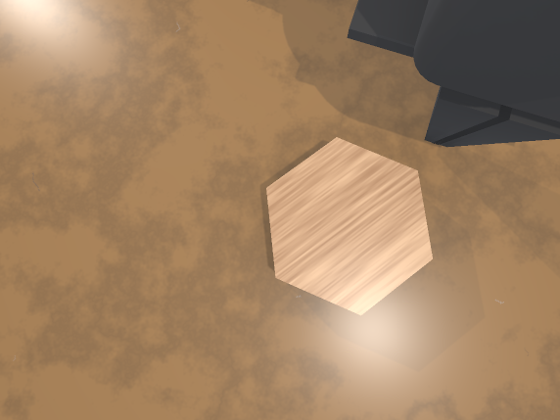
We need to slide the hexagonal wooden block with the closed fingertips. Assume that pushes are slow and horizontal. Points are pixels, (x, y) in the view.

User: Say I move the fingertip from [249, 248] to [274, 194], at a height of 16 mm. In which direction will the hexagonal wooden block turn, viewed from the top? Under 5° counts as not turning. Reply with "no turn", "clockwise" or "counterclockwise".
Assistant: clockwise
